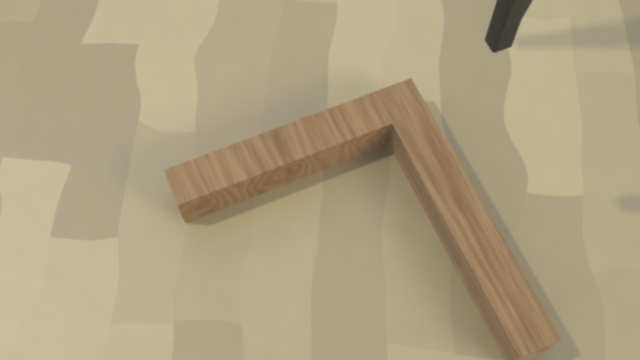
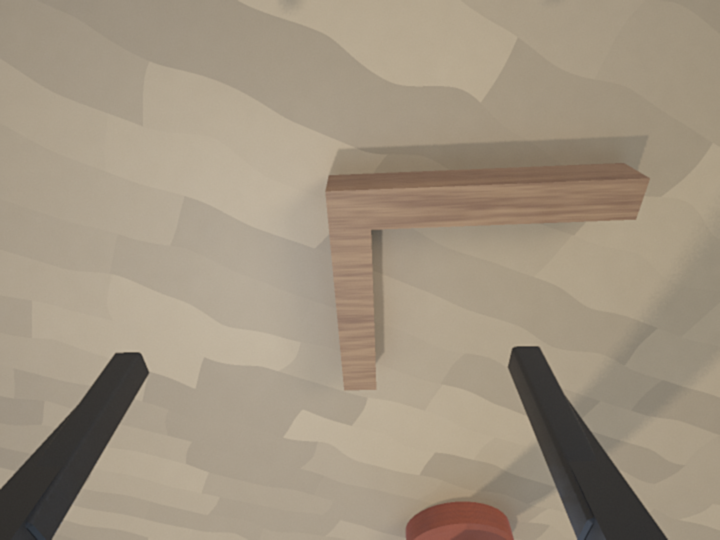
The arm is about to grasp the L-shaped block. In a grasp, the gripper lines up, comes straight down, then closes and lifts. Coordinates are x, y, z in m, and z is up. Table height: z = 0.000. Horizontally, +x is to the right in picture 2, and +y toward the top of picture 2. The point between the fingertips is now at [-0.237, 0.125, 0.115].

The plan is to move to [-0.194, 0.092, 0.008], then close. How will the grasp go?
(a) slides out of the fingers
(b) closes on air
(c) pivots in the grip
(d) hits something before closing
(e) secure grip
d

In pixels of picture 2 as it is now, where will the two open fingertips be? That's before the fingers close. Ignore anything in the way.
[346, 254] and [517, 250]

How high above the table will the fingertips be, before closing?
0.008 m
